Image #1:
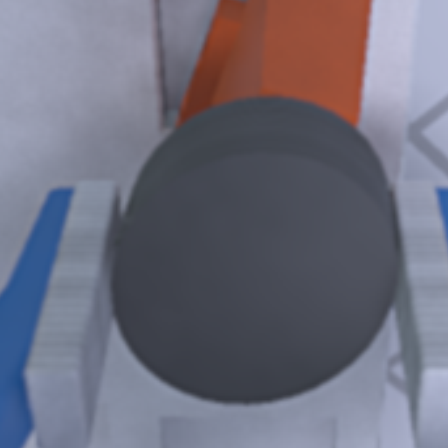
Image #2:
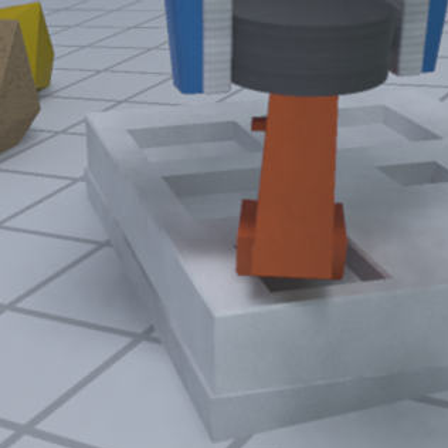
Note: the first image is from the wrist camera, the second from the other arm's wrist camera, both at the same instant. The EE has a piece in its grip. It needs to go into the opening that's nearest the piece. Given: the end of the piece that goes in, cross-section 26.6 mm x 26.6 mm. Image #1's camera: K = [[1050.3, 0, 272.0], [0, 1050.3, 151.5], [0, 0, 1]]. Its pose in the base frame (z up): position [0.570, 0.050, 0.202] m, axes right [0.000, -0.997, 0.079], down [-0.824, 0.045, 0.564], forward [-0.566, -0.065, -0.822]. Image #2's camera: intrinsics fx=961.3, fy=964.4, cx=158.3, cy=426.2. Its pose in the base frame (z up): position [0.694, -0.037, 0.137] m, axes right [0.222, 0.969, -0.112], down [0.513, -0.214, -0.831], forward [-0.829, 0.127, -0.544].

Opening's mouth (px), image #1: (240, 62)
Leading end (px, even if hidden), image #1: (267, 74)
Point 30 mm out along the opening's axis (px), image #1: (233, 154)
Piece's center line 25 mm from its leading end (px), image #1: (262, 148)
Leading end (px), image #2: (289, 257)
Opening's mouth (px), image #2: (310, 261)
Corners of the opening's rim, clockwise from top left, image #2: (236, 246), (342, 234), (389, 277), (273, 291)
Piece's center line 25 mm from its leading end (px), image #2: (296, 162)
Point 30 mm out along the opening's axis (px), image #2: (317, 144)
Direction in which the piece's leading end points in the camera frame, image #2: [0.00, 0.84, 0.54]
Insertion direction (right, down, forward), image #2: [0.02, 0.85, 0.53]
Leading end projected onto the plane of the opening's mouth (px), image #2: (288, 260)
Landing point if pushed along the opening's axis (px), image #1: (267, 73)

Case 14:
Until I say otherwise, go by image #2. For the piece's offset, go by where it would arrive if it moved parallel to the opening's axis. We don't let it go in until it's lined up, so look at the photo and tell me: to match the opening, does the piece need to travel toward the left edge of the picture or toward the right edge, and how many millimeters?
Toward the right edge, 5.4 mm

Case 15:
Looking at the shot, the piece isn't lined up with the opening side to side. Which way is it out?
Left

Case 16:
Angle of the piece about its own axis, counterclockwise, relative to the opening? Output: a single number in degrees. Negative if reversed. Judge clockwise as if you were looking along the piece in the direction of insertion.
-20

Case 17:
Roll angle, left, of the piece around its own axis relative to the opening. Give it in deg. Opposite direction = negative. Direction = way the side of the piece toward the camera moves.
20

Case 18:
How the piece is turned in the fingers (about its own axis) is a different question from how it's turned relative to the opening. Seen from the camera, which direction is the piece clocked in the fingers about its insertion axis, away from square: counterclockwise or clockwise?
clockwise

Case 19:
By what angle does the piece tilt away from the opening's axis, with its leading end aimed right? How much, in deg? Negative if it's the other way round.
-1
